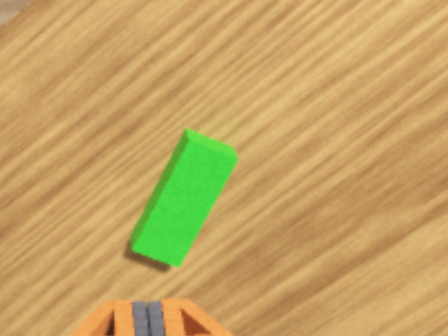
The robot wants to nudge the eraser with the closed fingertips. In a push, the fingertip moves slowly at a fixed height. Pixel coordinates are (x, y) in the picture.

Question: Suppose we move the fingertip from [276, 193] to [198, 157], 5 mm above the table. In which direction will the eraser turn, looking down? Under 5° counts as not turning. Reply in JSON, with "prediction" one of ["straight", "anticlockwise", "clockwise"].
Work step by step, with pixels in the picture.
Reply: In the picture, it goes mostly left.
The center of mass is at [182, 198].
The push's line passes above the center of mass.
Pushing left, above the center of mass, turns it counterclockwise.
Answer: {"prediction": "anticlockwise"}
